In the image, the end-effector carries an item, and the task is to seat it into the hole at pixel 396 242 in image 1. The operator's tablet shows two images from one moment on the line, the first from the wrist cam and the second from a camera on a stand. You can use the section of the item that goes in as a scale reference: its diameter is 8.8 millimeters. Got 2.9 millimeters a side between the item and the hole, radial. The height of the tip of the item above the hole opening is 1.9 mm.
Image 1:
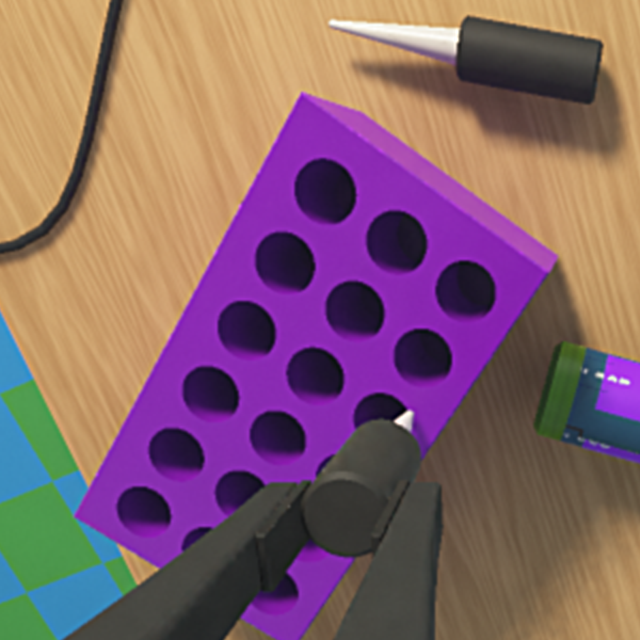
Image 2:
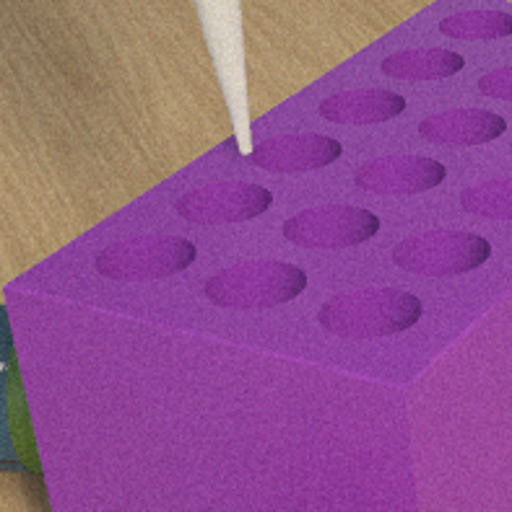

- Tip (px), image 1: (410, 414)
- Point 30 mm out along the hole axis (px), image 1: (365, 251)
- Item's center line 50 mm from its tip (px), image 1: (370, 477)
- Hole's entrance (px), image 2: (255, 284)
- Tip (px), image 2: (246, 151)
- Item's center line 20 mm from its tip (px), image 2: (223, 33)
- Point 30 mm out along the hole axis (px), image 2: (227, 92)
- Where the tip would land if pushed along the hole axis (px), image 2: (247, 162)
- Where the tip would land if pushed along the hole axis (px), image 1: (411, 412)

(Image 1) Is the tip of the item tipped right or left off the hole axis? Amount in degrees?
Left, 2 degrees

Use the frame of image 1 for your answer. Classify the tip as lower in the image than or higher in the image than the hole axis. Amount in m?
Lower, 0.040 m
